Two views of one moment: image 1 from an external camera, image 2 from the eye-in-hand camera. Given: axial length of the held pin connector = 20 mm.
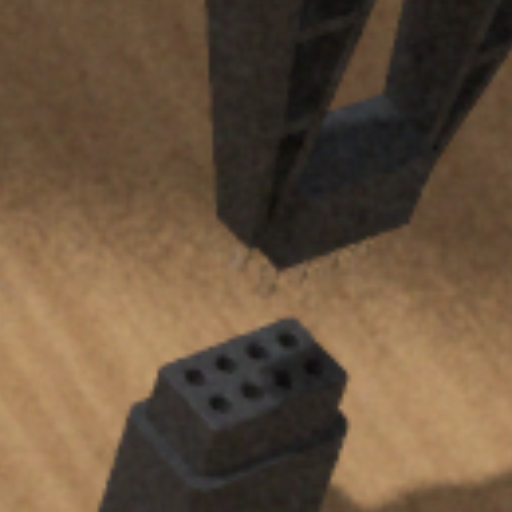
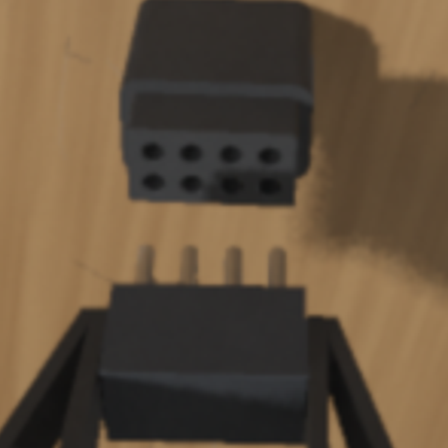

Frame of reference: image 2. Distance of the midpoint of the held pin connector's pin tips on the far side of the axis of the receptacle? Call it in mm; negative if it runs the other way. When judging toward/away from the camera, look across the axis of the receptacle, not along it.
-0.3

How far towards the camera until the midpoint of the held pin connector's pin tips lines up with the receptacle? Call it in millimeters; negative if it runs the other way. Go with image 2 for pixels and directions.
-0.3

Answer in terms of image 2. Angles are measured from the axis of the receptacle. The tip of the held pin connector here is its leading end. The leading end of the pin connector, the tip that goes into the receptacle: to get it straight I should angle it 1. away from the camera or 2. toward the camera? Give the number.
1

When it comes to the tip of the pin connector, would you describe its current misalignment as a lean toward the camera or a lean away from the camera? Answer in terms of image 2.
Toward

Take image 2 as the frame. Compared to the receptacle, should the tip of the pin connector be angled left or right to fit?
Right.

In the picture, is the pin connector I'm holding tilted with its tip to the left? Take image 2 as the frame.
Yes
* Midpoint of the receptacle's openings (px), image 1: (255, 370)
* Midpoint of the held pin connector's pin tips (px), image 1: (297, 261)
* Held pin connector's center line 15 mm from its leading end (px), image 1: (333, 175)
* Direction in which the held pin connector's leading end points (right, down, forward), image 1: [-0.27, 0.77, 0.58]
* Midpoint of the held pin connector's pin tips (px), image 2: (212, 267)
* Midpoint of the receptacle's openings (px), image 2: (211, 170)
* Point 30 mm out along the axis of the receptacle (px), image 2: (192, 344)
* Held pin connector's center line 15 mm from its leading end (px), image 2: (206, 370)
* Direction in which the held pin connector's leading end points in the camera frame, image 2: [0.04, -0.53, 0.84]
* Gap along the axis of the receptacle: 18.0 mm
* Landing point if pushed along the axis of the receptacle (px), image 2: (221, 170)
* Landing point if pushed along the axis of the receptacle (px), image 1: (262, 366)
